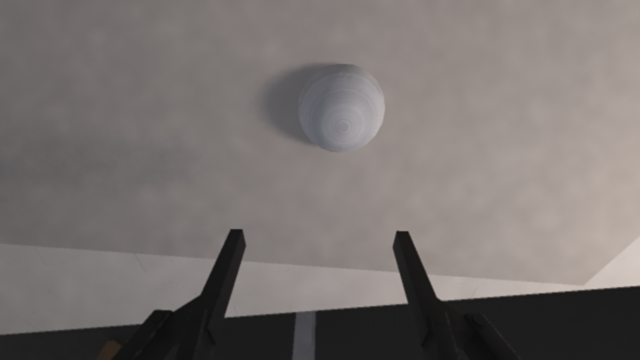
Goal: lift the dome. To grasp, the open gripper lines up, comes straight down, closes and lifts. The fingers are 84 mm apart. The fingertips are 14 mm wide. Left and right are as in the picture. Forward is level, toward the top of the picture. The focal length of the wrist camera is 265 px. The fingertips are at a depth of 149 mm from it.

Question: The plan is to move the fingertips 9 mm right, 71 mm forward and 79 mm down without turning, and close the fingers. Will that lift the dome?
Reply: No

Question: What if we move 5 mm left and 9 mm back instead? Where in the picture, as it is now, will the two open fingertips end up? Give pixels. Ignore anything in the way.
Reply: [238, 248] and [383, 249]

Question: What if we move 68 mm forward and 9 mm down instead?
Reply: [224, 116] and [414, 118]
